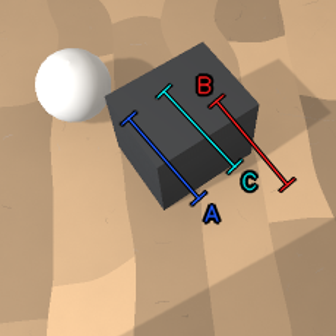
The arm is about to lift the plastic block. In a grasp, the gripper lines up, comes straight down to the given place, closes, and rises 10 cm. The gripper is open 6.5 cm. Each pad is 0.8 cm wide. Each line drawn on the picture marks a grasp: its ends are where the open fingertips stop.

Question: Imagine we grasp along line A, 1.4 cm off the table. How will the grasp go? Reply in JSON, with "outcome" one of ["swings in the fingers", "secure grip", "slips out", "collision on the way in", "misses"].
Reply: {"outcome": "secure grip"}
